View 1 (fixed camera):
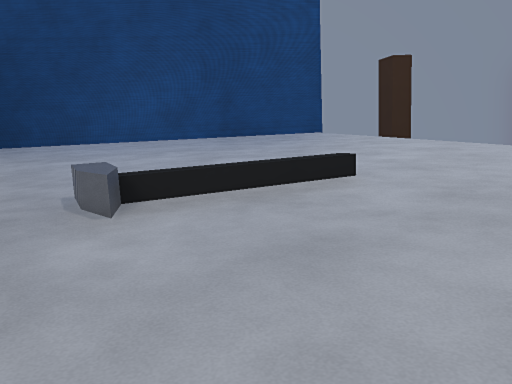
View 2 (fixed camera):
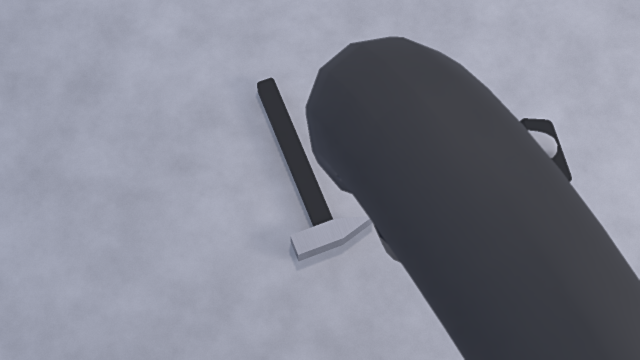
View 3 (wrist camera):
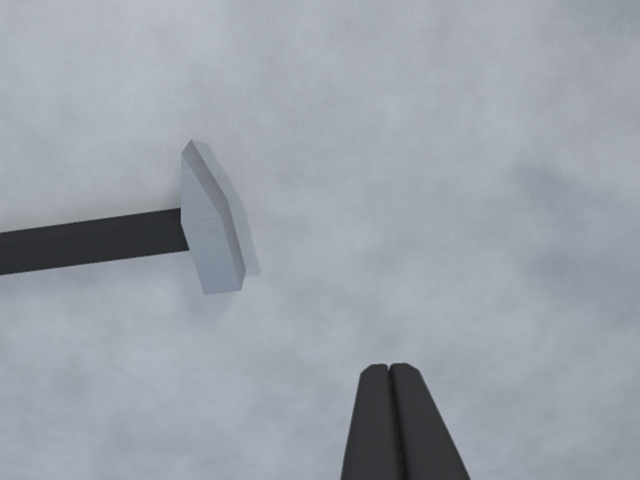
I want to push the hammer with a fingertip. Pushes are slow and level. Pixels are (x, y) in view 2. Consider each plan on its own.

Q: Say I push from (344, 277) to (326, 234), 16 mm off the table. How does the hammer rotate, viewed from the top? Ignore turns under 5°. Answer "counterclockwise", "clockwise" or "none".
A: none

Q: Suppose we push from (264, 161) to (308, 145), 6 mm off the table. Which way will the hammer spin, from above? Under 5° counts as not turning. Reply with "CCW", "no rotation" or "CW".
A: CW

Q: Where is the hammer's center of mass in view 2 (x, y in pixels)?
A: (322, 226)

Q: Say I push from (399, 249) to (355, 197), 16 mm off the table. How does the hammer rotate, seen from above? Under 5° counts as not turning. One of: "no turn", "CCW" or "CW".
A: CCW

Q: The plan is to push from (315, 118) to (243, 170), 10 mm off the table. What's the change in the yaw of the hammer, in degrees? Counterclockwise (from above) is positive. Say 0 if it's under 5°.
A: 38

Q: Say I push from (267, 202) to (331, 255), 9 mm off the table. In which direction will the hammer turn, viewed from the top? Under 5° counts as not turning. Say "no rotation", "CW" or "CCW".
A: CCW

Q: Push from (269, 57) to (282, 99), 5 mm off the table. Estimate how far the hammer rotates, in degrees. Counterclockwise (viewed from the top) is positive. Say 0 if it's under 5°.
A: 0
